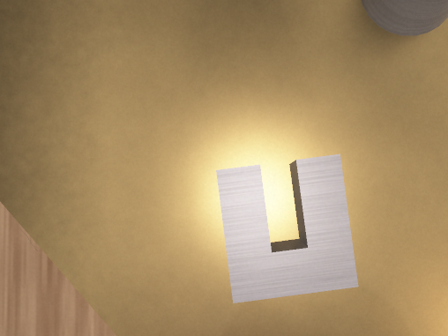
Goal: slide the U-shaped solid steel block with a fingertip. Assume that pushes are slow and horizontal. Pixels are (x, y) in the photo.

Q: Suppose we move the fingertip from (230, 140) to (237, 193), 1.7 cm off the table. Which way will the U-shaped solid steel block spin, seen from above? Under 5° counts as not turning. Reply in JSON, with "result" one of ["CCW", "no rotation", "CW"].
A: {"result": "CCW"}
